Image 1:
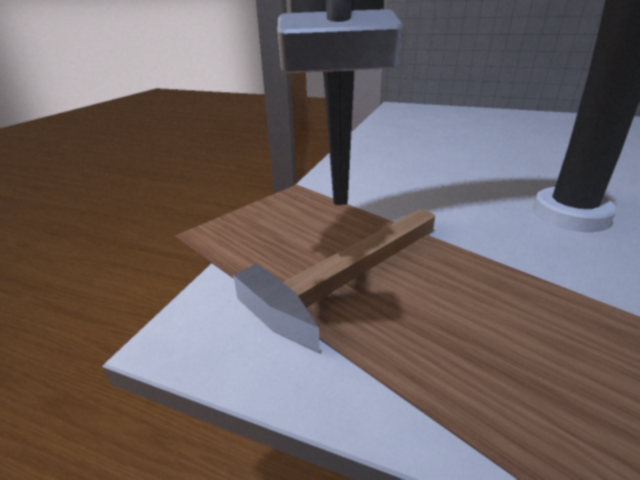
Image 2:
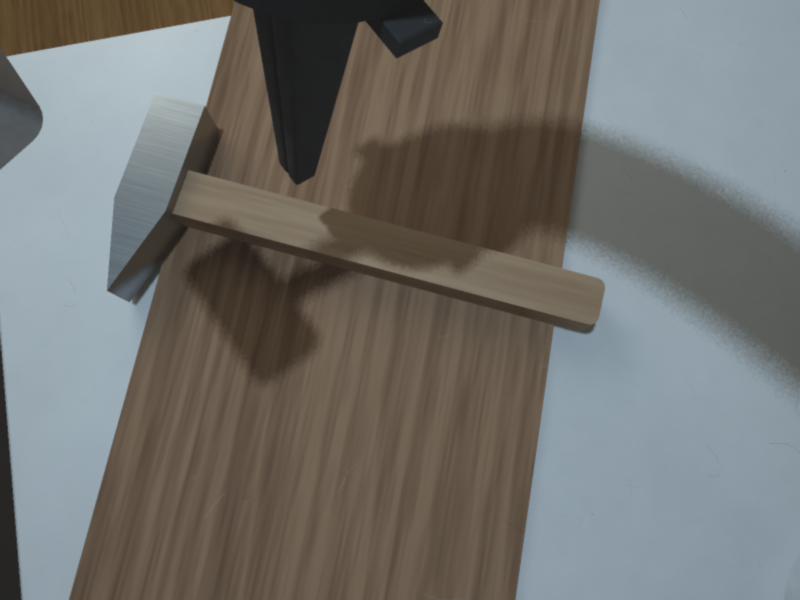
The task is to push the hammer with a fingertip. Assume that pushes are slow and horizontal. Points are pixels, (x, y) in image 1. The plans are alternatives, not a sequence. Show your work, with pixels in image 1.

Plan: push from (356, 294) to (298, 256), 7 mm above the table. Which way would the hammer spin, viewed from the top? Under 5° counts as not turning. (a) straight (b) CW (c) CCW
Center of mass: (286, 294)
Looking along the push, its line passes 54 mm right of the center of mass.
Pushing on the right turns it counterclockwise.
Answer: c

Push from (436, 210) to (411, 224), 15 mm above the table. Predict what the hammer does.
Center of mass: (286, 294)
Looking along the push, its line passes 2 mm left of the center of mass.
That leaves almost no lever to turn it.
Answer: It slides along with almost no turn.
